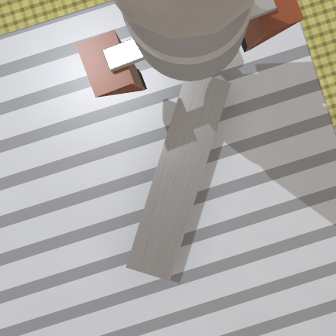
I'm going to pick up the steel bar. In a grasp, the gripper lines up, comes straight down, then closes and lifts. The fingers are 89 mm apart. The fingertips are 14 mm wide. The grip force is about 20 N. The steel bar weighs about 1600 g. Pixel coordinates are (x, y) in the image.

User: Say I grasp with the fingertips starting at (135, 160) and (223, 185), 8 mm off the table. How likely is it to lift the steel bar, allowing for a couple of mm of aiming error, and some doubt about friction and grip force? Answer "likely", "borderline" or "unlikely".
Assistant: borderline
